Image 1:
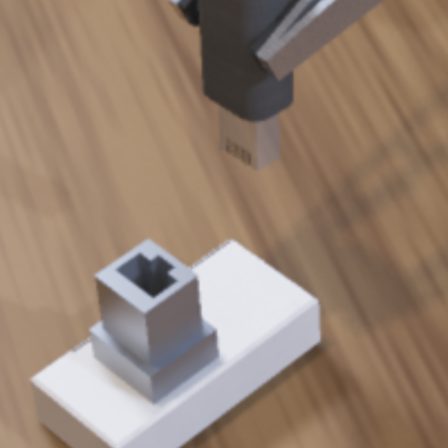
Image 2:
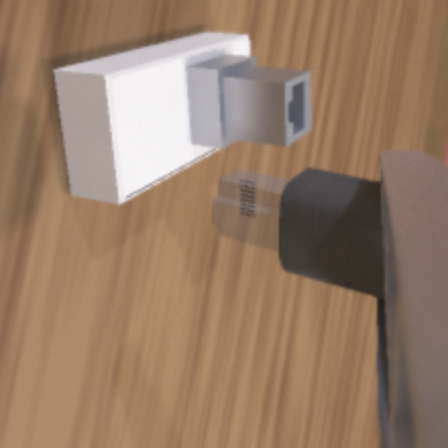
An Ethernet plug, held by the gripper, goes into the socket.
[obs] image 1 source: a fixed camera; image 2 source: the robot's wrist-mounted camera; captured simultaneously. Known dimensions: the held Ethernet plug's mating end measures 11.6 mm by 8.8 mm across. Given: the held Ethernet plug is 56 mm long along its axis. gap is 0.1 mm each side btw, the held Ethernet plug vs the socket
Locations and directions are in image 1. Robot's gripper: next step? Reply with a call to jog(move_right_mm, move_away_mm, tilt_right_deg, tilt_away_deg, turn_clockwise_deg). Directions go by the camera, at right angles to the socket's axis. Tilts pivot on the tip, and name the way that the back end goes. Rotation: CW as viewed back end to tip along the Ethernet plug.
jog(-23.7, -30.9, -2, -4, 0)

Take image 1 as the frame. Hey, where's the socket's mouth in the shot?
(146, 275)

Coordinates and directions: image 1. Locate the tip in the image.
(249, 153)

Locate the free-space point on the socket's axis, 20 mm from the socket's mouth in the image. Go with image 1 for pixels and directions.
(137, 203)

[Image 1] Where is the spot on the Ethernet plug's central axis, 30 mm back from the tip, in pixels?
(246, 37)

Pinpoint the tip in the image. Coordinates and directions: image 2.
(228, 201)

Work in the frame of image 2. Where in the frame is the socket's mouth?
(298, 107)

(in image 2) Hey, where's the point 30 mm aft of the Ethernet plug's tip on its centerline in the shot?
(371, 237)

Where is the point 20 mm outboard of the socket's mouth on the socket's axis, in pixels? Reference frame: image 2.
(378, 116)

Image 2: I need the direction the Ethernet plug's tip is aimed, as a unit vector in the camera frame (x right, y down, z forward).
[-0.91, -0.19, 0.37]

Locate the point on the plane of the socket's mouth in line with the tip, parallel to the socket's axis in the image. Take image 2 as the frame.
(217, 200)

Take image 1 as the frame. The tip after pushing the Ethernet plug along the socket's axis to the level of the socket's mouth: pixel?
(250, 161)
